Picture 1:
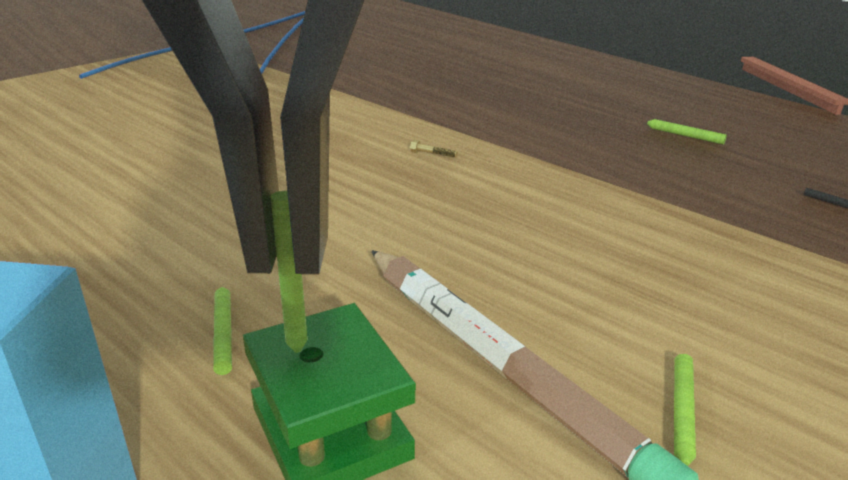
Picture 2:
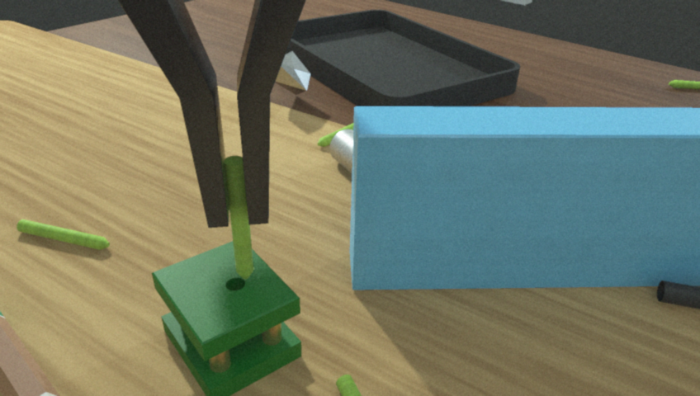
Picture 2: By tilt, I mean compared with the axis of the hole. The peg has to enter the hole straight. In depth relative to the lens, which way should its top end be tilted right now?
Away from the lens
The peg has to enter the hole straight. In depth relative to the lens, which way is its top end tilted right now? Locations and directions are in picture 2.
Toward the lens
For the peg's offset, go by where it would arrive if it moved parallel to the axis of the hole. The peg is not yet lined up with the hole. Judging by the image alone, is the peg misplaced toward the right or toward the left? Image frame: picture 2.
Toward the right
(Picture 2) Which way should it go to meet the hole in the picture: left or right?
Left
